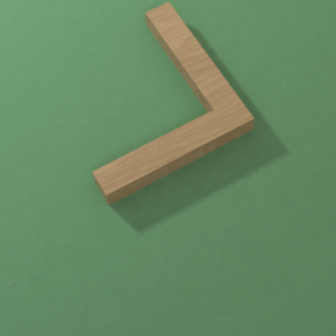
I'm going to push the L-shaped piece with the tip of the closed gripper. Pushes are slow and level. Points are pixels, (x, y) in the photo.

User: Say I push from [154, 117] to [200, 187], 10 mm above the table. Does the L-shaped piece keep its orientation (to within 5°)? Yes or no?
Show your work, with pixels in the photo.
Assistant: In the photo, it goes mostly down.
The center of mass is at [182, 106].
The push's line passes left of the center of mass.
Pushing down, left of the center of mass, turns it counterclockwise.
Answer: No
